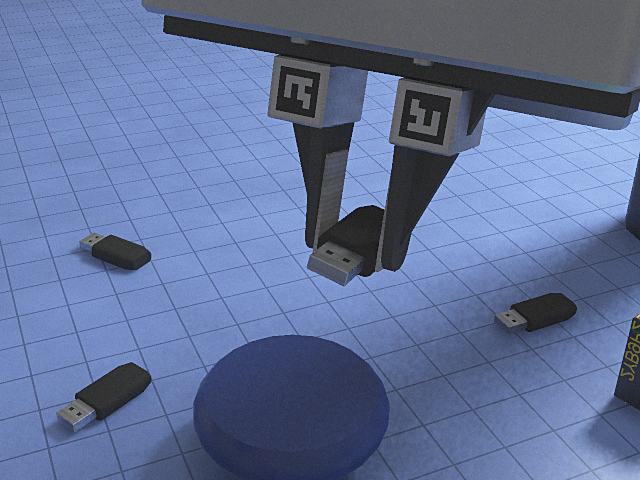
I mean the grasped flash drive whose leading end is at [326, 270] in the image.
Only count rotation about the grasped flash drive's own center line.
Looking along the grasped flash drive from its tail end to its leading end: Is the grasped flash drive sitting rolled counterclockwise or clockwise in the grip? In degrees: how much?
counterclockwise, 11°

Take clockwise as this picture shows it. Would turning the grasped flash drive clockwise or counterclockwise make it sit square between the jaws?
counterclockwise

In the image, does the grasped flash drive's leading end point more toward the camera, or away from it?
toward

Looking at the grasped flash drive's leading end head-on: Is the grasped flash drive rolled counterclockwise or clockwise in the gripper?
clockwise
